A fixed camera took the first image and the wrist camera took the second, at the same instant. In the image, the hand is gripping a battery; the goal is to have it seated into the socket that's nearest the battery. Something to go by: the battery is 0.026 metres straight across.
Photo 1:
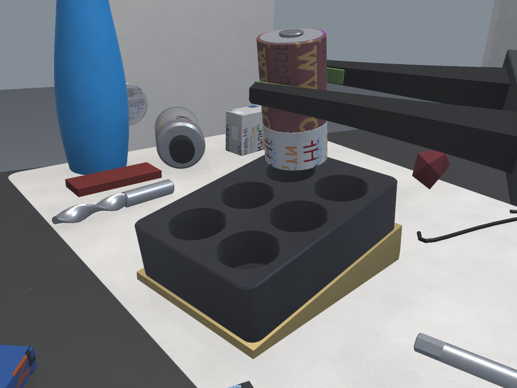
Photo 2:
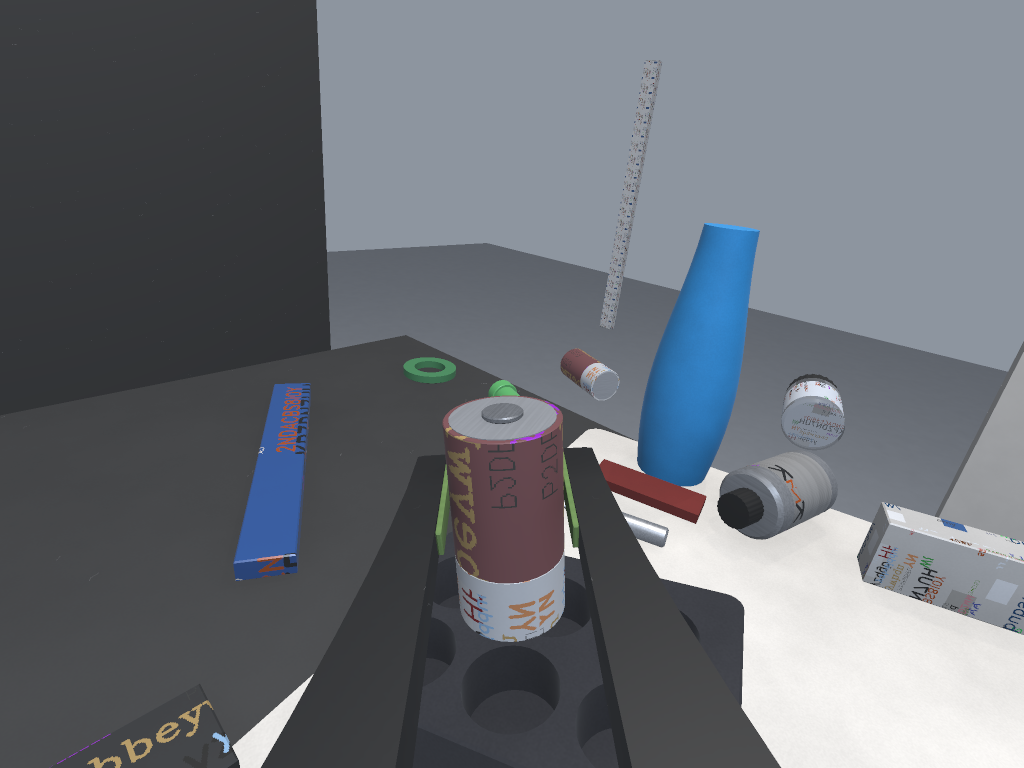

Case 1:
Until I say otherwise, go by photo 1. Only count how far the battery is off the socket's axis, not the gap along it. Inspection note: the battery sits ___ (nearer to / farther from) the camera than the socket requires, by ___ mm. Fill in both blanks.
Farther from, 1.7 mm
